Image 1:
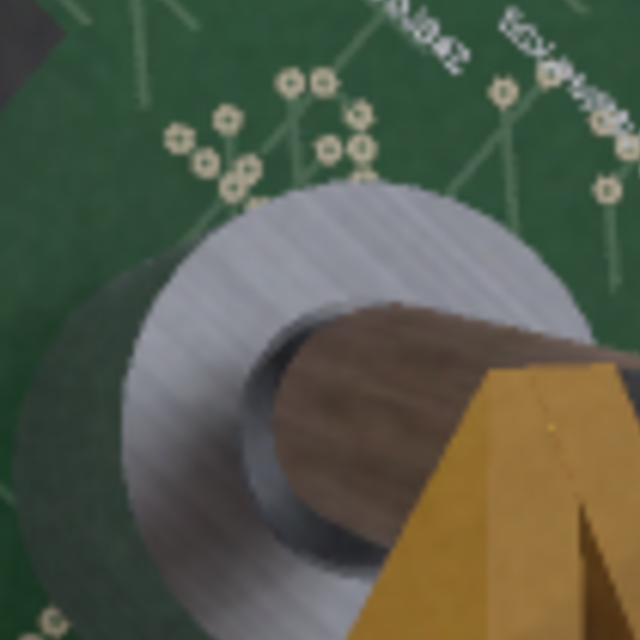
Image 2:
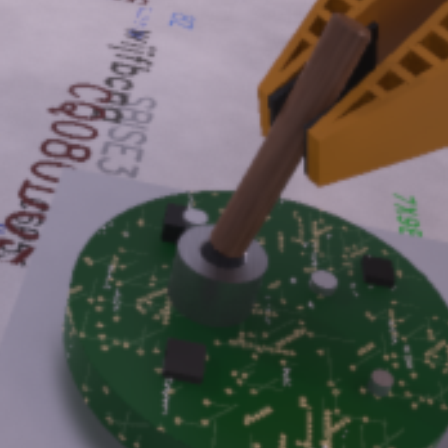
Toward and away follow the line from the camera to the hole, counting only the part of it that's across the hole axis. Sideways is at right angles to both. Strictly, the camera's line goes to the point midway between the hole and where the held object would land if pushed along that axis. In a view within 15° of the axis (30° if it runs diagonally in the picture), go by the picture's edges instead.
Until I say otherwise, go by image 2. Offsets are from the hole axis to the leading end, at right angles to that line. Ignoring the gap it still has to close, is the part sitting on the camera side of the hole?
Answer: Yes

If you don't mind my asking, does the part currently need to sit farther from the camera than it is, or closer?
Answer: farther

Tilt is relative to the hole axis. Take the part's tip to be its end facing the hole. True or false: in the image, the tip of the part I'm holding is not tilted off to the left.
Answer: False

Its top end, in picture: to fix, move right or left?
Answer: left

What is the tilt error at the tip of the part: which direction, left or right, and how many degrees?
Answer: Left, 14°

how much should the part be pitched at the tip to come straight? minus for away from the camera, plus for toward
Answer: -7°

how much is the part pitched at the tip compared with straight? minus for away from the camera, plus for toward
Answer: +7°

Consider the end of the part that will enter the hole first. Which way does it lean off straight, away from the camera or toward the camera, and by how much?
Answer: Toward the camera, 7°
